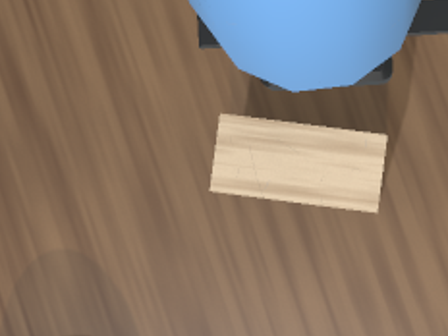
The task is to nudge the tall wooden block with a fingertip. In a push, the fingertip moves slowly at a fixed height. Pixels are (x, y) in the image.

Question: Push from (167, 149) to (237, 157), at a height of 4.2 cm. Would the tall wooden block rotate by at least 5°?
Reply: No.
